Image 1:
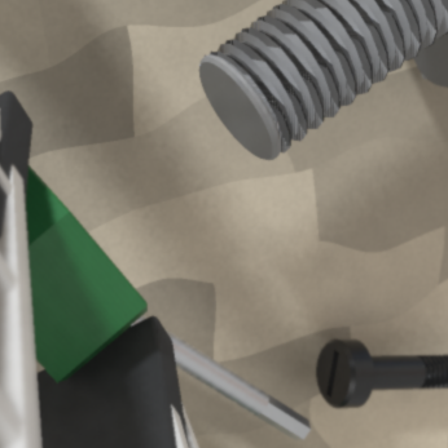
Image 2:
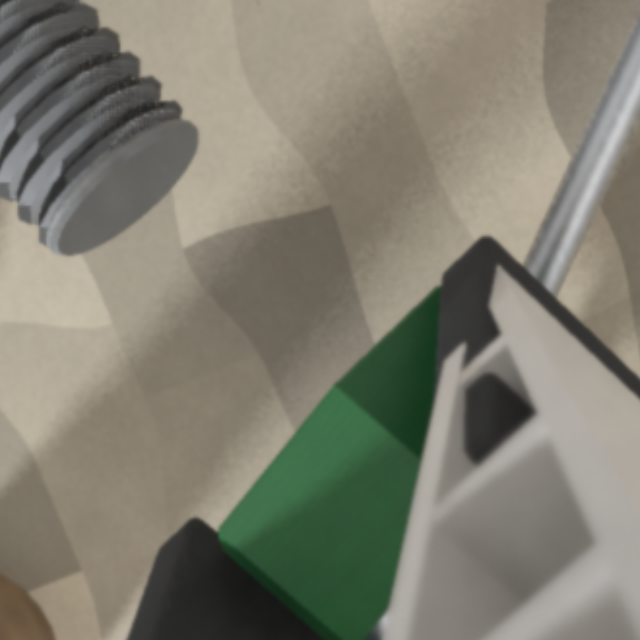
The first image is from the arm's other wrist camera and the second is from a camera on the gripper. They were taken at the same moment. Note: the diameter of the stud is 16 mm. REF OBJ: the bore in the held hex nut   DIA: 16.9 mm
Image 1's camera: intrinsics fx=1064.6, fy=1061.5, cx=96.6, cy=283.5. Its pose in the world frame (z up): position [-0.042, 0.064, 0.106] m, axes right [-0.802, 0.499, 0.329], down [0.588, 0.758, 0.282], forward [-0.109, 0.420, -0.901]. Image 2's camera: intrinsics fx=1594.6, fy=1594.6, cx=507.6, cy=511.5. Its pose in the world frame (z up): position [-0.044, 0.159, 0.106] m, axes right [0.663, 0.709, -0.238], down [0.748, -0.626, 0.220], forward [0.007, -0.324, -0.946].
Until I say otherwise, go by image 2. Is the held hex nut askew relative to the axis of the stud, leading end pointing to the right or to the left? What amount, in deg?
Left, 8°
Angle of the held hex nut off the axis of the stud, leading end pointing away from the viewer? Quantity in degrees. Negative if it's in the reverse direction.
-1
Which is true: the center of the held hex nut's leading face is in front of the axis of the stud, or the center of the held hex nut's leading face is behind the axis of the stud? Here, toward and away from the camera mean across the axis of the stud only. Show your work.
Image 2: leading end at (325, 421), stud at (129, 194)
Image 1: leading end at (79, 226), stud at (235, 111)
Let g be the gap along the axis, d the offset away from image 2's camera, and s the offset to the right in image 2
s ≈ -0.3 mm
In image 2 it looks 23.1 mm out along the axis: 0.96 g + 0.29 d = 23.1
In image 1 it looks 0.3 mm across the axis (down is positive): -0.69 d + 0.73 s = 0.3
Solving: g = 24.3 mm, d = -0.8 mm
=> In front
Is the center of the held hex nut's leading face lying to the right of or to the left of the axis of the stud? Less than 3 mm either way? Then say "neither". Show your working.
Leading end at (325, 421), stud at (129, 194)
Gap along the axis ≈ 24.3 mm
Pushed straight on, it lands at (124, 194)
Its miss has a component of 3.4 px to the left
Scale that way ≈ 12.44 px/mm
Offset = 3.4 / 12.44 = 0.3 mm
=> neither
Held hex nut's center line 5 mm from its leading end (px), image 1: (48, 253)
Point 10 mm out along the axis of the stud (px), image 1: (171, 157)
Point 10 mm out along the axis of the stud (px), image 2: (211, 287)
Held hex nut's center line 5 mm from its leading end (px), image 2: (373, 462)
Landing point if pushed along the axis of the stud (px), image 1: (238, 112)
